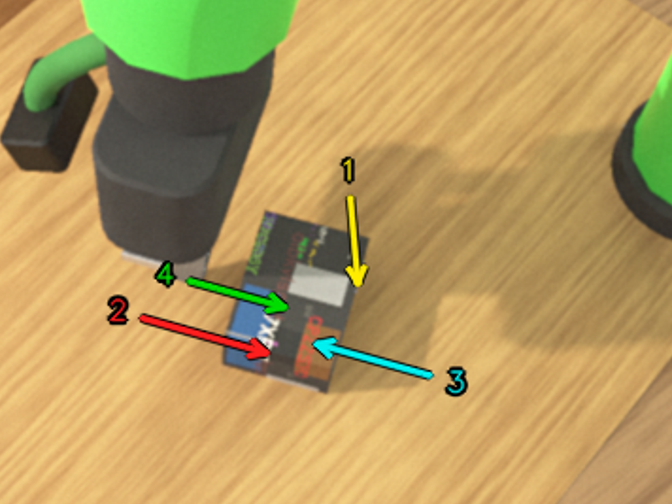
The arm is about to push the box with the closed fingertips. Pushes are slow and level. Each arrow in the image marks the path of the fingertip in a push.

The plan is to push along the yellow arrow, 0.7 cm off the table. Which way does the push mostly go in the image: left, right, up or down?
down

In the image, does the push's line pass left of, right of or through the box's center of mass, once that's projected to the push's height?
Right of it

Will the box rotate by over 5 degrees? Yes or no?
Yes
